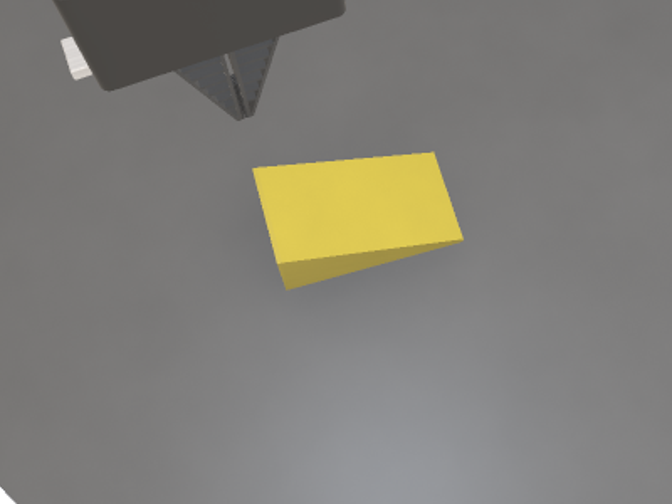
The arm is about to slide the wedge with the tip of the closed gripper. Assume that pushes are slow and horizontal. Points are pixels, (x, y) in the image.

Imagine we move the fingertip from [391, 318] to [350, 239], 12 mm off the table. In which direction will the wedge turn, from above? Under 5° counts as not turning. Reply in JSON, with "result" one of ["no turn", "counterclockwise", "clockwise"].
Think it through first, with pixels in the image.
In the image, it goes mostly up.
The center of mass is at [336, 217].
The push's line passes through the center of mass.
Pushing up, through the center of mass, slides it with almost no turn.
Answer: {"result": "no turn"}
